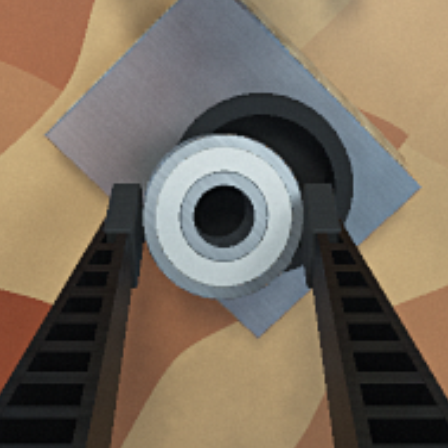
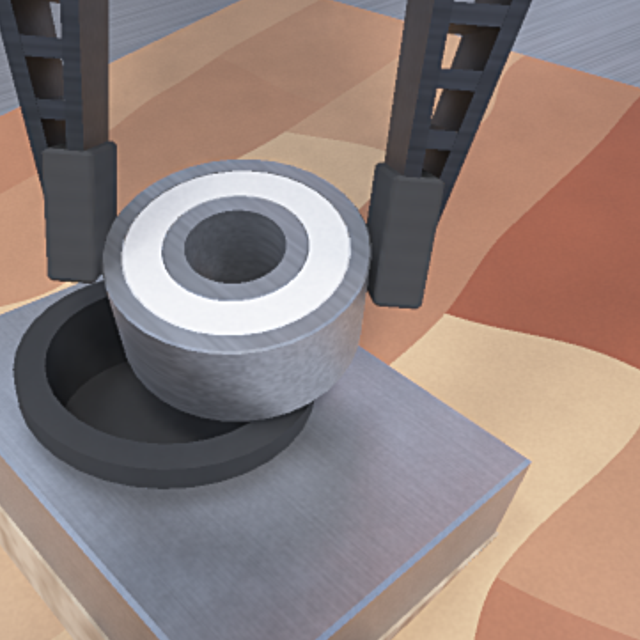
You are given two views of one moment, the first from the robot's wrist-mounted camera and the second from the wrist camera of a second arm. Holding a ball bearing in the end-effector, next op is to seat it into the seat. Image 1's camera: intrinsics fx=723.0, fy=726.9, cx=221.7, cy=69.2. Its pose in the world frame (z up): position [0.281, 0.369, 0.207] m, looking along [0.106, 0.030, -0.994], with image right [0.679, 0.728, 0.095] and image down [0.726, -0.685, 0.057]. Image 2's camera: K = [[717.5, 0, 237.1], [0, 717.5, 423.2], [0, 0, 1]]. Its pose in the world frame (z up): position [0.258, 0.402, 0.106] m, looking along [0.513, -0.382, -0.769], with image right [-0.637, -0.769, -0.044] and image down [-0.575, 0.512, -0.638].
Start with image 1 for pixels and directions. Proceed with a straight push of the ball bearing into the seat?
No. Swing the ball bearing's rear end 7° left and 13° farther from the camera, pivoting on its leading end. Shift the ball bearing 11.2 mm right and 2.8 mm closer to the camera. Then slide it straight in.
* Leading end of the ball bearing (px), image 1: (217, 208)
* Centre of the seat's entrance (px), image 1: (260, 187)
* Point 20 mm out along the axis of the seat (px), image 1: (265, 215)
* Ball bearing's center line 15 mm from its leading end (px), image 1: (223, 215)
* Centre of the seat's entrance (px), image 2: (168, 355)
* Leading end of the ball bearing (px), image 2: (241, 320)
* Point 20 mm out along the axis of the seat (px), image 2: (166, 243)
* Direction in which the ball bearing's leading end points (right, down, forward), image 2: [0.06, 0.53, 0.84]
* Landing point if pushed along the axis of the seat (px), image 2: (239, 346)
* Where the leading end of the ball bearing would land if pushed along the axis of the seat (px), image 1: (217, 201)
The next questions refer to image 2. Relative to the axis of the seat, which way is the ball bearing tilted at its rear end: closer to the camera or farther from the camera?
Closer
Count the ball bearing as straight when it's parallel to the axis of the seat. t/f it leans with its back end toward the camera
true
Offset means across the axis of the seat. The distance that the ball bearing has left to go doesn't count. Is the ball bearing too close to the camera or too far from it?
Too far
